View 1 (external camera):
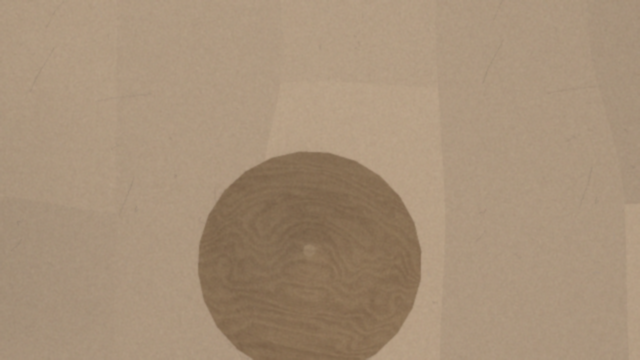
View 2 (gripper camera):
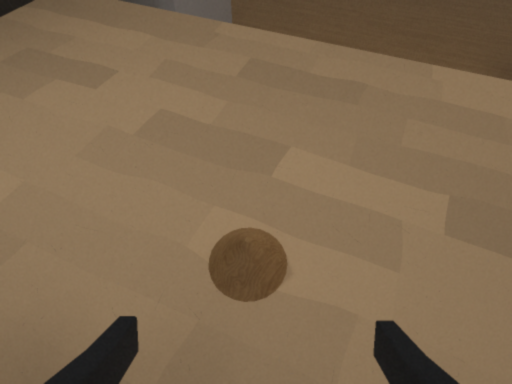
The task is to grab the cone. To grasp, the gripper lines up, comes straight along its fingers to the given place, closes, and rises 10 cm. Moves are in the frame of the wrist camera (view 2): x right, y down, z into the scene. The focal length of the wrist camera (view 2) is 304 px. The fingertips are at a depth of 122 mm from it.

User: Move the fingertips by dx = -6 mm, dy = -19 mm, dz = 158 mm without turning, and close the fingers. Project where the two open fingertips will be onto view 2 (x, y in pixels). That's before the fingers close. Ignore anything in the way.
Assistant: (198, 233) and (301, 234)

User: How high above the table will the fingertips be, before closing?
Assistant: 34 mm

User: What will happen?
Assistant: It slips out of the fingers as they lift.

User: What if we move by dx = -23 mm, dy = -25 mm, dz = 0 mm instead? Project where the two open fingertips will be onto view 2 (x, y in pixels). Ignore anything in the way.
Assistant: (79, 271) and (316, 275)

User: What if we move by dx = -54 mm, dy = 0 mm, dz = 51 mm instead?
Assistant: (79, 292) and (245, 295)
